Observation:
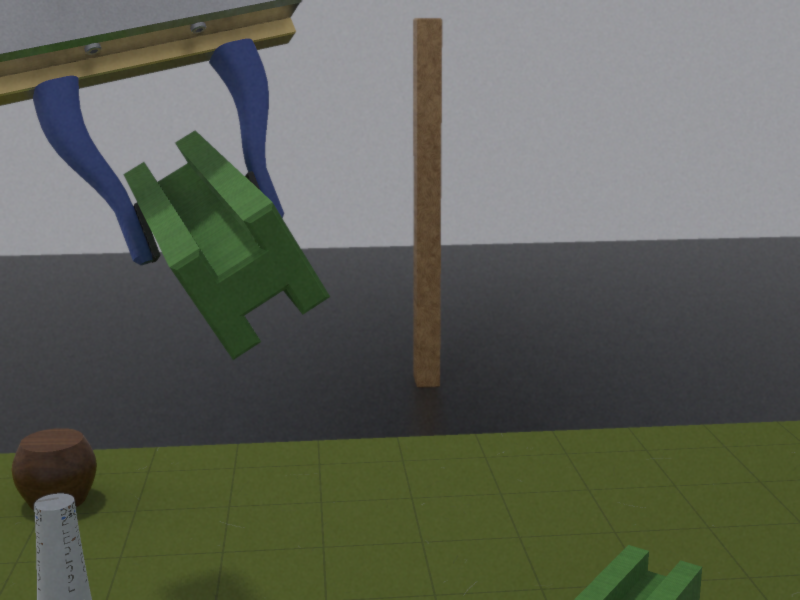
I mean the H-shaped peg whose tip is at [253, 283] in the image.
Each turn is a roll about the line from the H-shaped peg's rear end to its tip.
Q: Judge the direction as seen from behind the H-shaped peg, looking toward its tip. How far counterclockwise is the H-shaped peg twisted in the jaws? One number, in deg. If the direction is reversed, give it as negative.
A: -20
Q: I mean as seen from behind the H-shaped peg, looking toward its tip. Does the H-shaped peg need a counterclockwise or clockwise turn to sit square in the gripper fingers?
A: Counterclockwise
